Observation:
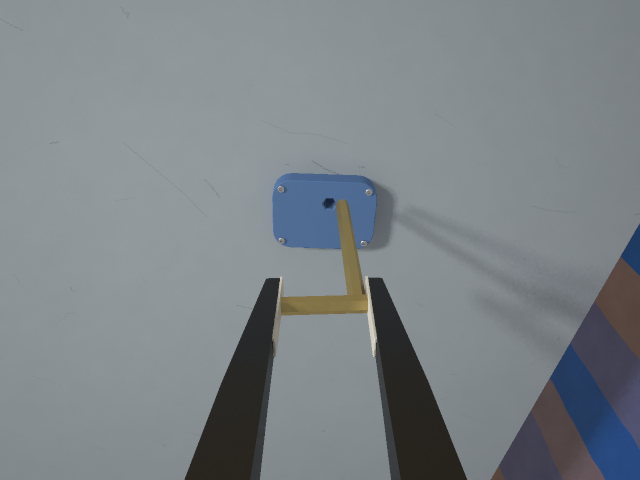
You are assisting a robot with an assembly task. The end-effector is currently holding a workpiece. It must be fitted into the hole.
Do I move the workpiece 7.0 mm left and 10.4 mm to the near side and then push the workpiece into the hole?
Not yet. That move goes the wrong way. Swing the workpiece's back end 2° left, pivoting on its tip. Roll it 3° clockwise, as seen from its back end. Shift the workpiece 7.0 mm left and 10.4 mm to the far side. Then slide it straight in.
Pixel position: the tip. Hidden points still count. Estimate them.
[342, 204]
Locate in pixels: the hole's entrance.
[329, 204]
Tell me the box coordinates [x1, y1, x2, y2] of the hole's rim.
[323, 199, 335, 209]
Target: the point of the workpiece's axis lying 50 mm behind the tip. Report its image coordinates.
[350, 254]
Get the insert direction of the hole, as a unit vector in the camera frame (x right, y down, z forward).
[0.00, -0.53, 0.85]
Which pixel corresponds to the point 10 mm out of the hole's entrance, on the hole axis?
[329, 212]
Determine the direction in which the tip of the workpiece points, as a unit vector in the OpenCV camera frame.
[-0.03, -0.52, 0.85]
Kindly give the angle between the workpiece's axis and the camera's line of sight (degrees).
27°
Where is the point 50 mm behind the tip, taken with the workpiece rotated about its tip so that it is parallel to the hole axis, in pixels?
[346, 254]
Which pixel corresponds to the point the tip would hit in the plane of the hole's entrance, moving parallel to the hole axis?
[340, 187]
